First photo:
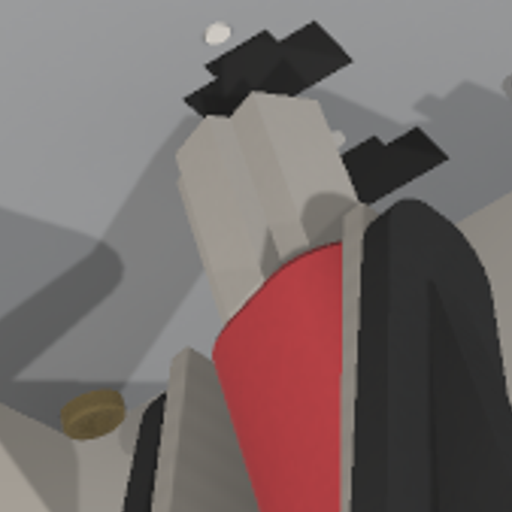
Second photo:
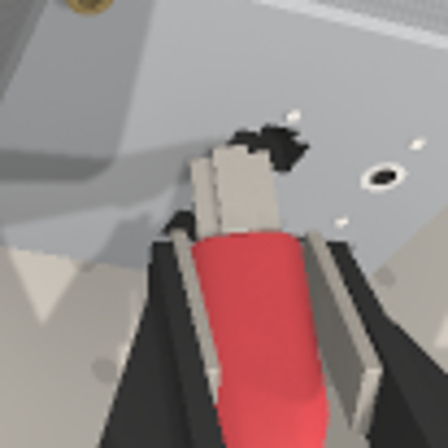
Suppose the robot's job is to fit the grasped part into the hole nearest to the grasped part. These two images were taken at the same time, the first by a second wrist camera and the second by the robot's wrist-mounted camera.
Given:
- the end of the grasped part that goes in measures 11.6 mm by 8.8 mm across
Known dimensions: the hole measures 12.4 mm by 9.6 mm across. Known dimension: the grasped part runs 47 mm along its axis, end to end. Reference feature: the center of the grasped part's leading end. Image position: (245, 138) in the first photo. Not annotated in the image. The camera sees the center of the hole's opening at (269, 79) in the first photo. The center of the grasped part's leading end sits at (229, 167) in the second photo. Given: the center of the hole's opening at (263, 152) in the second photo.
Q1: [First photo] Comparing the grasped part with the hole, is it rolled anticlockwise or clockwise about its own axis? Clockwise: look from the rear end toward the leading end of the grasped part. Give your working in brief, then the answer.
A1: Across its leading end, its midline runs from (201, 133) to (288, 143)
Matched to the hole, that would run from (220, 117) to (270, 157)
So it's rolled about 28° anticlockwise
Answer: anticlockwise

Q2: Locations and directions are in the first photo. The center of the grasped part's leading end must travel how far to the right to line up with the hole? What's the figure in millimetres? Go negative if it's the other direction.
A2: 3.3

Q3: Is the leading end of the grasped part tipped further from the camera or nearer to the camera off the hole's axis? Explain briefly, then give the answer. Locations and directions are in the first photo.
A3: If it were straight, the grasped part would be seen about 56° from end-on
It's seen about 58° from end-on
Its rear end leans 58 - 56 = 2° further from the camera, so its leading end points nearer to the camera
Answer: nearer

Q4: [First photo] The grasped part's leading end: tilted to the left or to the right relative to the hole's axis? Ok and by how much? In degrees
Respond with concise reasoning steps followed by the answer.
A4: Leading end at (245, 138)
20 mm back along its center line: (327, 362)
If it were straight, that would be at (321, 360)
The difference has a component of 5.0 px to the right
At about 13.95 px/mm, that's 5.0 / 13.95 = 0.4 mm
Its rear end leans asin(0.4 / 20) = 1° that way, so its leading end points to the left
Answer: 1° left

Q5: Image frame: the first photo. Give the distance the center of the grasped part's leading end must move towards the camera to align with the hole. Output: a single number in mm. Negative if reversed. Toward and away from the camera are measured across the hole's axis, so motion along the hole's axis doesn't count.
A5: 4.2

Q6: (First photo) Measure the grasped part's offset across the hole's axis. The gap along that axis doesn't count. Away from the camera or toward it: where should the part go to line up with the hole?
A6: Toward it

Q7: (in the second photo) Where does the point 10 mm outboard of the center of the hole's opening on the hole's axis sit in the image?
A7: (272, 206)

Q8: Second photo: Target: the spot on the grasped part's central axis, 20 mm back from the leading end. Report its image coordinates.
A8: (244, 282)

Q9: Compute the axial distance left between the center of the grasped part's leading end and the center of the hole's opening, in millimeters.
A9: 1.6

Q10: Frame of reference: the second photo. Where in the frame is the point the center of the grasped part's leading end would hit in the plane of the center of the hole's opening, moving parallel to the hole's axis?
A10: (227, 158)

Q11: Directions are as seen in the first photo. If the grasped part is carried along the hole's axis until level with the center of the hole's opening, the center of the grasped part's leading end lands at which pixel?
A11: (240, 122)
